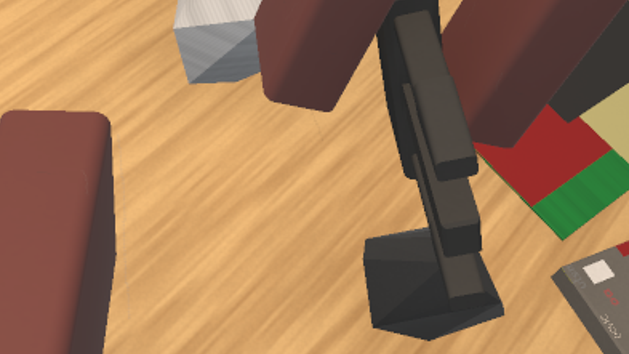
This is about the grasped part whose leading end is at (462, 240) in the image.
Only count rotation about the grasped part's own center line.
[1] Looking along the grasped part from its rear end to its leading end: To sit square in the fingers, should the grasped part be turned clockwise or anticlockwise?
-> Anticlockwise
